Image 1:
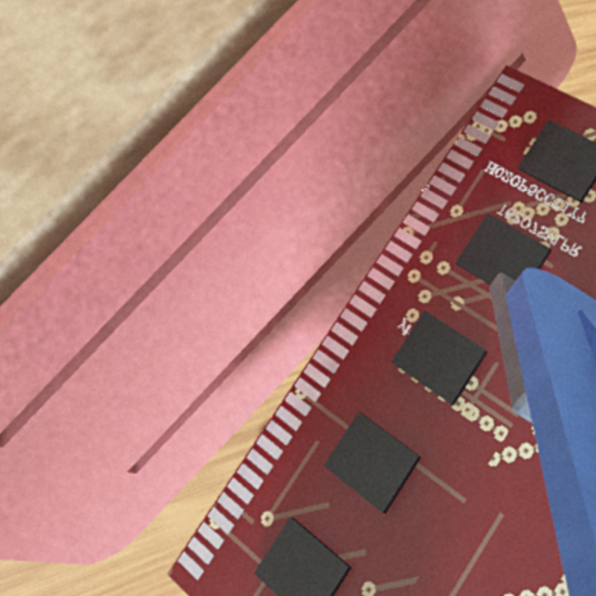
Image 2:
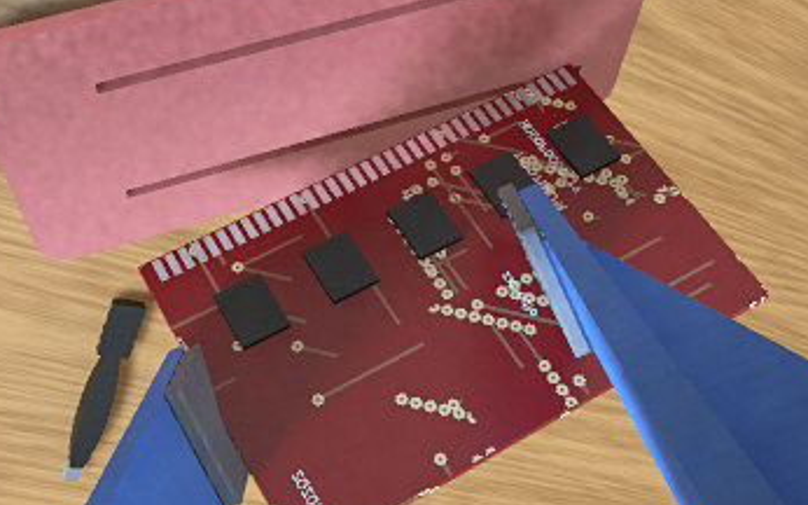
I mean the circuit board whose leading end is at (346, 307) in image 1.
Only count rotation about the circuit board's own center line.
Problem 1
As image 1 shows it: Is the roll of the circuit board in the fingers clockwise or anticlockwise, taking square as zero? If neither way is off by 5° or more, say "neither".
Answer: clockwise

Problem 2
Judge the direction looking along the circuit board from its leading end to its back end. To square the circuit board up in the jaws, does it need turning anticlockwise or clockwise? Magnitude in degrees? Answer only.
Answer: 19° clockwise
